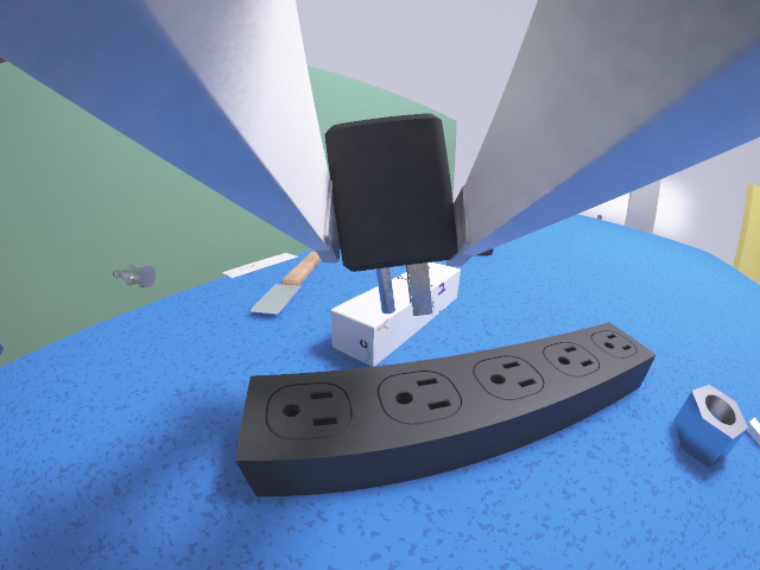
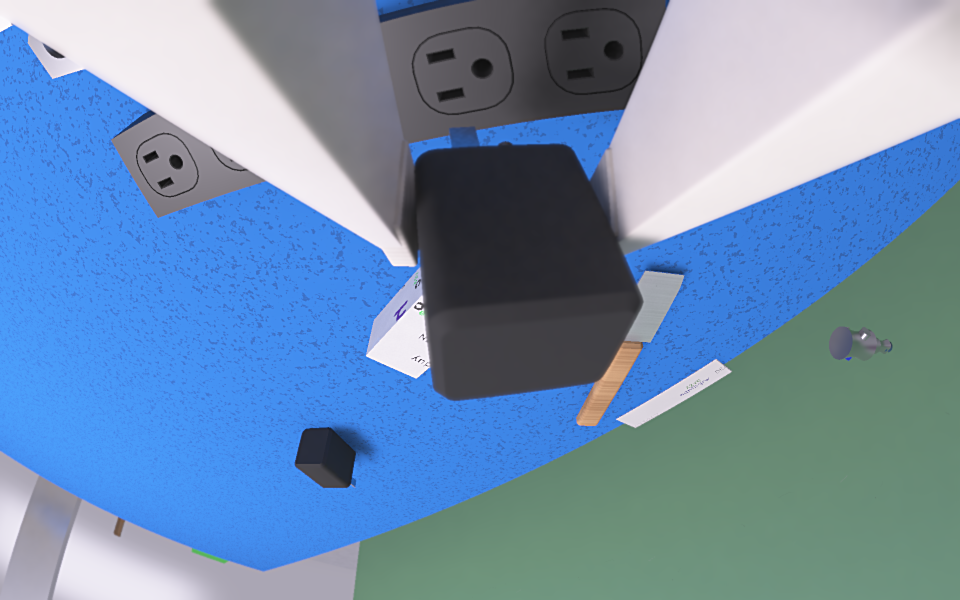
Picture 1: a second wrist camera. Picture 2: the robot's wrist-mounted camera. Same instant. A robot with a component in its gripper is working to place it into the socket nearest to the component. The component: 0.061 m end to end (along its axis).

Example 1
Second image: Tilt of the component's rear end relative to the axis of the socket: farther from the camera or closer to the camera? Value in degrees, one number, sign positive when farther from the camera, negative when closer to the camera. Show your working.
Tip at (481, 148)
50 mm back along its center line: (521, 307)
If it were straight, that would be at (478, 282)
The difference has a component of 27.2 px farther from the camera
At about 4.17 px/mm, that's 27.2 / 4.17 = 6.5 mm
Its rear end leans asin(6.5 / 50) = 7° that way, so its tip points closer to the camera
Answer: 7
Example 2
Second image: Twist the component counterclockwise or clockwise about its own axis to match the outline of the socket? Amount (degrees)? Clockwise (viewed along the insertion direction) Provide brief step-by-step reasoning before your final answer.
Across its tip, its midline runs from (449, 150) to (513, 147)
Matched to the socket, that would run from (450, 156) to (513, 141)
So it's rolled about 13° clockwise
Answer: counterclockwise, 13 degrees
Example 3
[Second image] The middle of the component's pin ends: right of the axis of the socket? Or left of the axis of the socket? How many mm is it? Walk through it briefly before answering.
Tip at (481, 148), socket at (463, 72)
Gap along the axis ≈ 27.9 mm
Pushed straight in, it lands at (482, 110)
Its miss has a component of 23.0 px right
Scale that way ≈ 3.33 px/mm
Offset = 23.0 / 3.33 = 6.9 mm
Answer: right, 6.9 mm
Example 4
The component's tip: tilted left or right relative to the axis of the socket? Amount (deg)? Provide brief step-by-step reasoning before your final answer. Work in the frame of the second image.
Tip at (481, 148)
50 mm back along its center line: (521, 307)
If it were straight, that would be at (478, 282)
The difference has a component of 47.8 px right
At about 5.76 px/mm, that's 47.8 / 5.76 = 8.3 mm
Its rear end leans asin(8.3 / 50) = 10° that way, so its tip points left
Answer: left, 10 degrees
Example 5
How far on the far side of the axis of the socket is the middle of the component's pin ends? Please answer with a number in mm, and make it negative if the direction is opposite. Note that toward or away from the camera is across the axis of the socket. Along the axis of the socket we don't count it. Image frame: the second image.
11.9
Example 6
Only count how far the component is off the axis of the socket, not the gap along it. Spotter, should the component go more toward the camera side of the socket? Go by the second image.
Yes
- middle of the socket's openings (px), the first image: (419, 395)
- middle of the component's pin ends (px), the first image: (405, 310)
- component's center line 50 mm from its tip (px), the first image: (387, 161)
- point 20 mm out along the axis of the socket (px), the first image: (425, 350)
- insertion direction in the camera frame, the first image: [-0.03, 0.92, 0.38]
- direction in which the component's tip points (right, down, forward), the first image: [0.13, 0.96, 0.24]
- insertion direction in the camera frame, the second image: [0.01, -0.71, 0.71]
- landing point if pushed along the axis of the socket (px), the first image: (400, 373)
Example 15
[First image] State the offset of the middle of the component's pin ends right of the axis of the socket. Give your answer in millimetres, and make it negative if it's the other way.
-7.9
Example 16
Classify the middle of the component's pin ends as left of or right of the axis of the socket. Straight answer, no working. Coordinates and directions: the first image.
left
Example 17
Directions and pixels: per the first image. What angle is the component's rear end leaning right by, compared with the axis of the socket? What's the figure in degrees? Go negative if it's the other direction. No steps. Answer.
-10
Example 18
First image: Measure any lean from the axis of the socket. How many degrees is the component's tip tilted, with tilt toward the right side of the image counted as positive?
10°
